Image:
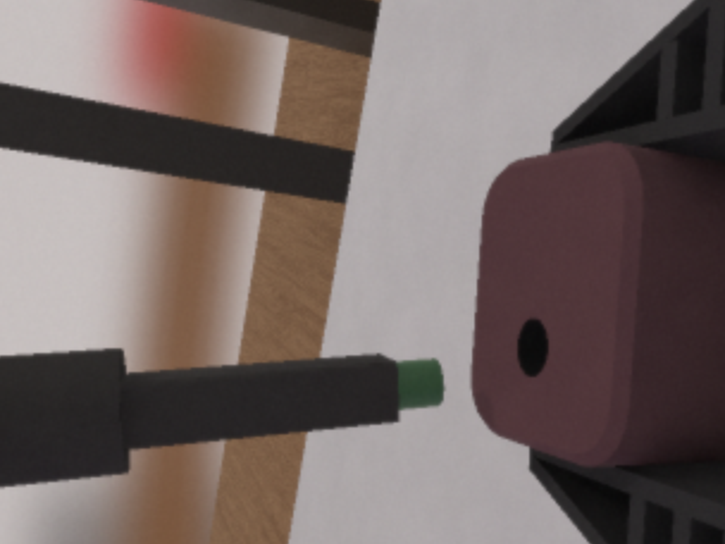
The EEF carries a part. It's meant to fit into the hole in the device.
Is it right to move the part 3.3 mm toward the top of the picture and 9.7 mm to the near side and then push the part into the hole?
Not yet. Tilt the part's rear end 6.0 degrees toward the top of the picture and 10.3 degrees to the near side, pivoting on its tip. Then make that move, and push it straight in.
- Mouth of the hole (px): (532, 347)
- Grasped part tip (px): (437, 382)
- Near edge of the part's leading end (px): (444, 383)
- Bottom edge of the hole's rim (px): (531, 377)
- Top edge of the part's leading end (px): (436, 358)
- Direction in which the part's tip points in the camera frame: [0.94, -0.05, 0.33]
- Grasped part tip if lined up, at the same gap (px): (489, 345)
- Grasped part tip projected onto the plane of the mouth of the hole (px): (477, 382)
